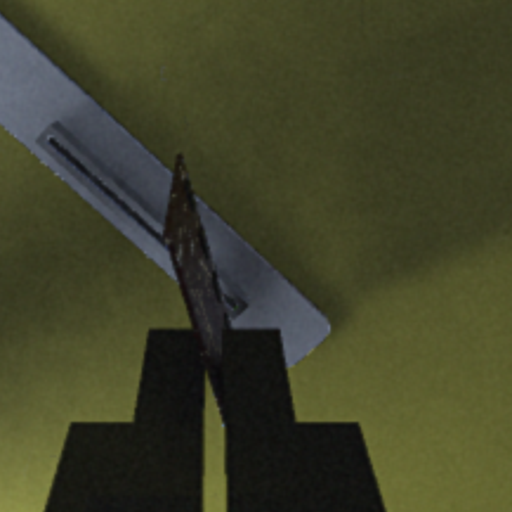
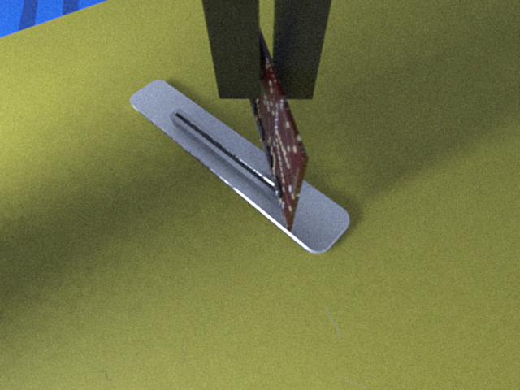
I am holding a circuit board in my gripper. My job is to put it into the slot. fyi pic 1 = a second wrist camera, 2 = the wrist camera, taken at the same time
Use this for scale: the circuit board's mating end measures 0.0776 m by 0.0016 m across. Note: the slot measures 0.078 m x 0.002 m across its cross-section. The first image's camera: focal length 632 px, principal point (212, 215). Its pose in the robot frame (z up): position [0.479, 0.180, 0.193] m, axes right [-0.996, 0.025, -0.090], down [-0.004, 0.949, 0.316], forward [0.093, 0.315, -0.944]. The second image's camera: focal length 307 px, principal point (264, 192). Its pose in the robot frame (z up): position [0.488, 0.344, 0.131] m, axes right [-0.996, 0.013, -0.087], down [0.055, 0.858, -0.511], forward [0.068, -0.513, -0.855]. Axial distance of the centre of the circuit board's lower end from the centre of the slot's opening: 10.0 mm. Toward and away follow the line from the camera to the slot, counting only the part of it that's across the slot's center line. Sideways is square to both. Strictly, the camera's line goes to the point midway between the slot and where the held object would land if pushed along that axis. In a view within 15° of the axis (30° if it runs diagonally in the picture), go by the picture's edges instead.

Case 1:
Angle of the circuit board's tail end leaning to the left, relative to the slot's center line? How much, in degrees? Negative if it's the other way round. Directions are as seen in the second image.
-4

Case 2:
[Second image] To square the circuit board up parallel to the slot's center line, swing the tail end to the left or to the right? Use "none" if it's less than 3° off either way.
left

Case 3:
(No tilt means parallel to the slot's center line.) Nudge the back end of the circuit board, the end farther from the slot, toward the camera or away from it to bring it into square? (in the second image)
Away from it

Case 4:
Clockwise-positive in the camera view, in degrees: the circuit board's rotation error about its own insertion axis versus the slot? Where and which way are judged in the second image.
32°

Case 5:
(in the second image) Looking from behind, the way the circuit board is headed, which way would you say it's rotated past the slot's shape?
Clockwise.

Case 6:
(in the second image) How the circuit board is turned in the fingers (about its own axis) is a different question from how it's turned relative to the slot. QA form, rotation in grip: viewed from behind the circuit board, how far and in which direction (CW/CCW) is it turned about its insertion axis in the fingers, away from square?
14° CCW

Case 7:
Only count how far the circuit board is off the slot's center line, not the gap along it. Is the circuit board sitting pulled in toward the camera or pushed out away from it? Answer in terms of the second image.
Pulled in toward the camera, 16 mm.
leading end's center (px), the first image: (214, 274)
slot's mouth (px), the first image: (144, 226)
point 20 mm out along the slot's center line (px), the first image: (131, 249)
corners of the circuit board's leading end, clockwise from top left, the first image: (178, 159), (183, 158), (246, 373), (241, 374)
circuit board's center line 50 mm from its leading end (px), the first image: (215, 380)
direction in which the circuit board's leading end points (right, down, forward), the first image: [0.00, -0.39, 0.92]
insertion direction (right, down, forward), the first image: [0.09, -0.32, 0.94]
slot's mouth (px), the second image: (223, 149)
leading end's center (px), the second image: (265, 152)
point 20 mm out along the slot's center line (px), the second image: (214, 121)
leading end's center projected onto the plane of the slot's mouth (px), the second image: (267, 164)
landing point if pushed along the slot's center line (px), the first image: (217, 261)
